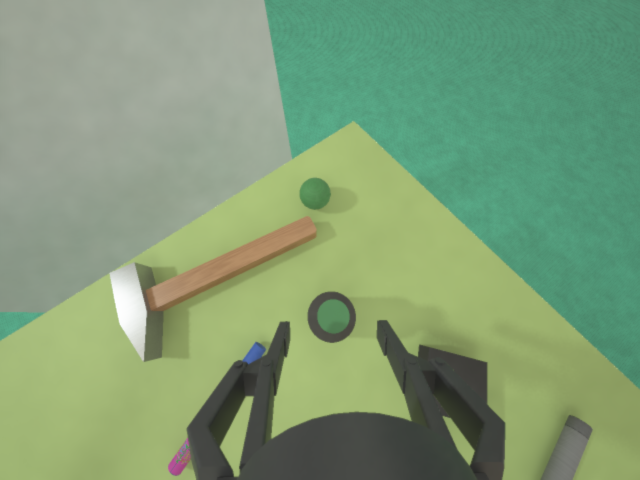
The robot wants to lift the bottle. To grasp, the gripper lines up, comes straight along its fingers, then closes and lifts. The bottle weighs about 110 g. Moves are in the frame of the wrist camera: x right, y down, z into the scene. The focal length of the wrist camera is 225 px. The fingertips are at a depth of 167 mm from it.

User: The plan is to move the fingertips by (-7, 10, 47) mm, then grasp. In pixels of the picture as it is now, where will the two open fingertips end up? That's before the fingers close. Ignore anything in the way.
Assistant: (289, 320) and (356, 319)

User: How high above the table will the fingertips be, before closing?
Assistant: 79 mm

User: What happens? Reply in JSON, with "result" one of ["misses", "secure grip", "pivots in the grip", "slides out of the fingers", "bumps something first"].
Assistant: {"result": "secure grip"}
